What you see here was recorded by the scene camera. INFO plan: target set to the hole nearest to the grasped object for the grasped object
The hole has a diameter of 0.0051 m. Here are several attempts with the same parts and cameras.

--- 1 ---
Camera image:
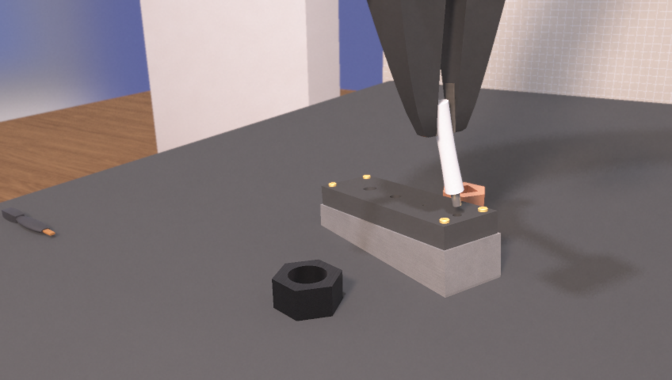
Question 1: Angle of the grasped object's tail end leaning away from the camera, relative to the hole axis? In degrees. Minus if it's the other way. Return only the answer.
-8
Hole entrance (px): [457, 215]
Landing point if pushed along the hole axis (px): [457, 214]

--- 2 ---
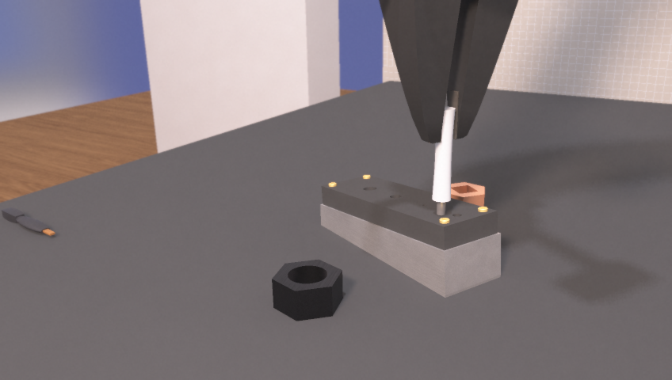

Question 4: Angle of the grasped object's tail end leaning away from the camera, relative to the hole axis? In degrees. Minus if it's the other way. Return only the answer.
-3
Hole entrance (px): [457, 215]
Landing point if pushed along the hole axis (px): [440, 215]

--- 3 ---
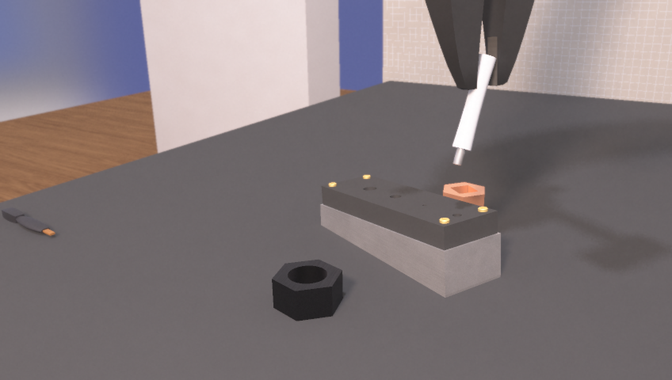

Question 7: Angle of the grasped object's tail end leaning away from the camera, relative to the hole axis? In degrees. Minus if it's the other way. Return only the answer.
15
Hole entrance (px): [457, 215]
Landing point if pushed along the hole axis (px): [458, 215]
